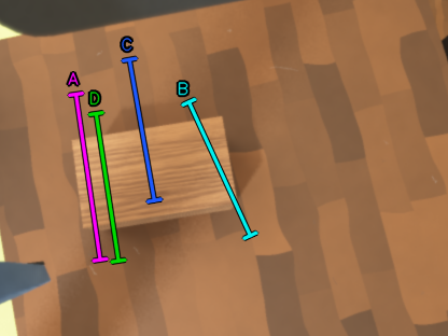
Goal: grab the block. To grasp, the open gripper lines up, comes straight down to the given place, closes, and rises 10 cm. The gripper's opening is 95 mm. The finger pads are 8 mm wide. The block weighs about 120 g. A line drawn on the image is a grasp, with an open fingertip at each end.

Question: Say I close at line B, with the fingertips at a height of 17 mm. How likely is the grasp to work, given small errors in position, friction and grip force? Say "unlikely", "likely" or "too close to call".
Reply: likely
